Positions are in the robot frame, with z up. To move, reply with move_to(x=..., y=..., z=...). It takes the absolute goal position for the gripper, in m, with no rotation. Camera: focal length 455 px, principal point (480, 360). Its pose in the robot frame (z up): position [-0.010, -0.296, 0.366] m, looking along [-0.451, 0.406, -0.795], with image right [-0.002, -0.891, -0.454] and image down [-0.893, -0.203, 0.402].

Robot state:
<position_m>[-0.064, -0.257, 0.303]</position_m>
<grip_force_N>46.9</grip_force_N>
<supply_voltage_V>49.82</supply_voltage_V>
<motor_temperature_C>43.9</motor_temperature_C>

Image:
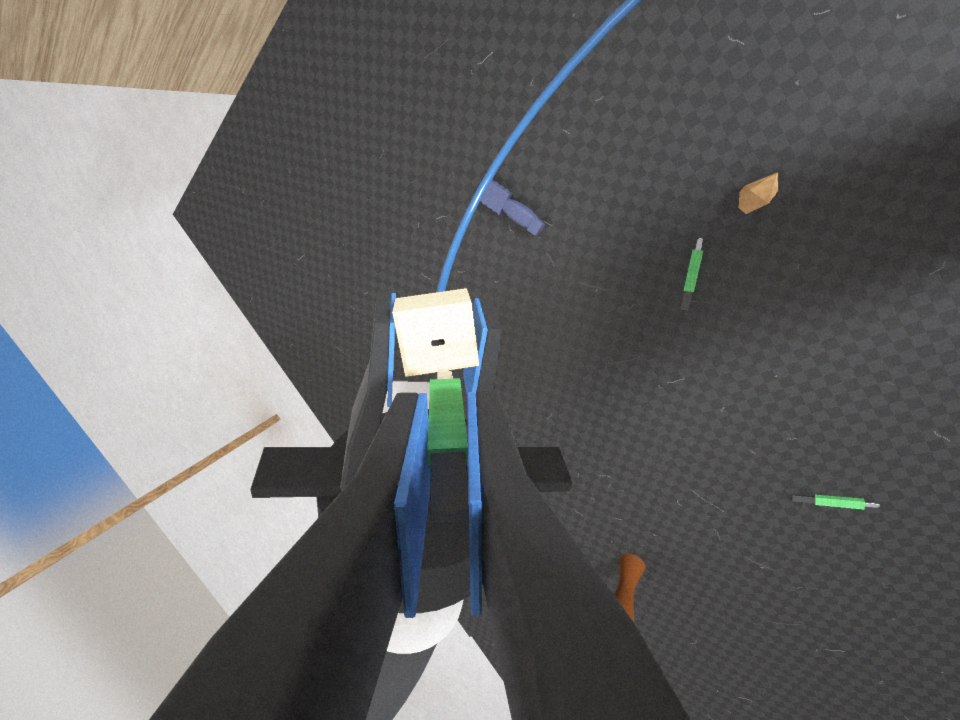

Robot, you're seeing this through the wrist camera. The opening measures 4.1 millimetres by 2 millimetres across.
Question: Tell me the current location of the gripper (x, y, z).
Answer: [-0.064, -0.257, 0.303]
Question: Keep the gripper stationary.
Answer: move_to(x=-0.064, y=-0.257, z=0.303)
